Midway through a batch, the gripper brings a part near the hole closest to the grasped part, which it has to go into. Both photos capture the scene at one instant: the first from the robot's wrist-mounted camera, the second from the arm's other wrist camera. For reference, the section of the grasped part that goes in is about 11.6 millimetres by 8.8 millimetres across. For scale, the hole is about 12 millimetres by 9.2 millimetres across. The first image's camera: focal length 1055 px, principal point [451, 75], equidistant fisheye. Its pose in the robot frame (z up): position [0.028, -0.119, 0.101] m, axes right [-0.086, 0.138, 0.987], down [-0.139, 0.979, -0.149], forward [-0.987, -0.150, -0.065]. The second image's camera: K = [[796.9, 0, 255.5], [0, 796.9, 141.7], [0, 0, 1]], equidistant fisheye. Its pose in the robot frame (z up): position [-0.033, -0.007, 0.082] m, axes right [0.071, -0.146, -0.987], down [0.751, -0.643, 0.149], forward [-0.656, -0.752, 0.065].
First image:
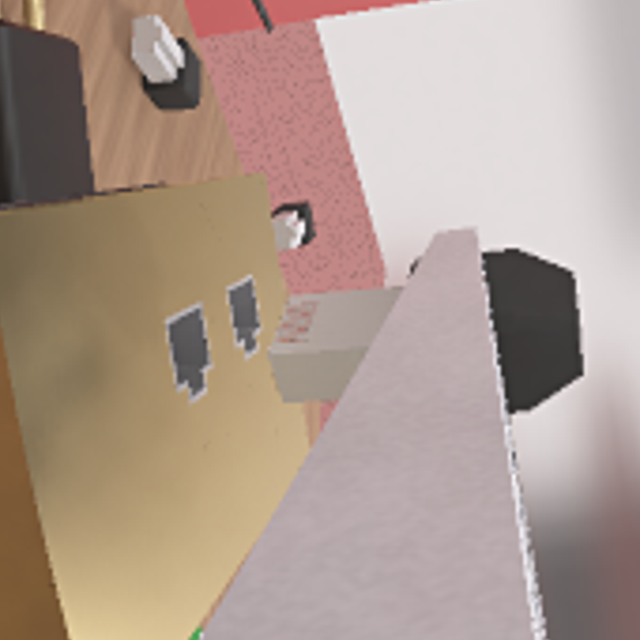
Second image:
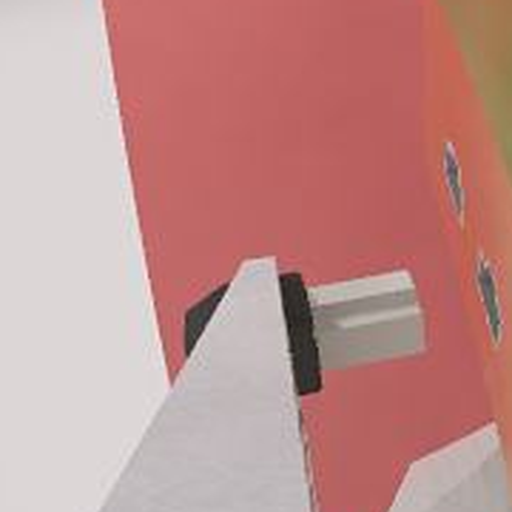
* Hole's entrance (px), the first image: [189, 345]
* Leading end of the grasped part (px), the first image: [284, 348]
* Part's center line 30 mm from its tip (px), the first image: [554, 325]
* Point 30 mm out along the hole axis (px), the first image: [448, 316]
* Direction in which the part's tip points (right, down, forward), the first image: [-0.98, 0.12, 0.13]
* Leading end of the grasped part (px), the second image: [414, 310]
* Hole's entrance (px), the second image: [488, 299]
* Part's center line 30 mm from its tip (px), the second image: [208, 347]
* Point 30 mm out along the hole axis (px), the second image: [286, 331]
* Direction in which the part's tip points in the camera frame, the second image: [0.99, -0.17, 0.00]
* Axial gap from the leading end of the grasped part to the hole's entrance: 11 mm
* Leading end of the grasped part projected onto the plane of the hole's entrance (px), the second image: [490, 297]
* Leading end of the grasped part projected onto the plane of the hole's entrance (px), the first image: [189, 357]
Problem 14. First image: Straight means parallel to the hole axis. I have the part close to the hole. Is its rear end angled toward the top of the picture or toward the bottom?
Bottom
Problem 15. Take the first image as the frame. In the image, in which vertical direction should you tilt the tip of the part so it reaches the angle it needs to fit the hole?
Down
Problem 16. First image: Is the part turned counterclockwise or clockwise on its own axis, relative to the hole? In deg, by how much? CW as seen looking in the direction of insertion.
Counterclockwise, 23 deg
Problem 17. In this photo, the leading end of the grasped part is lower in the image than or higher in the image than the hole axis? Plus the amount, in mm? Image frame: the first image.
Lower, 1 mm
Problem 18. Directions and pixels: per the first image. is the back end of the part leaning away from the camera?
no
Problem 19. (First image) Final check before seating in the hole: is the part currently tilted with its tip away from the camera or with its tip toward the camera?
It is tilted with its tip 3° away from the camera.
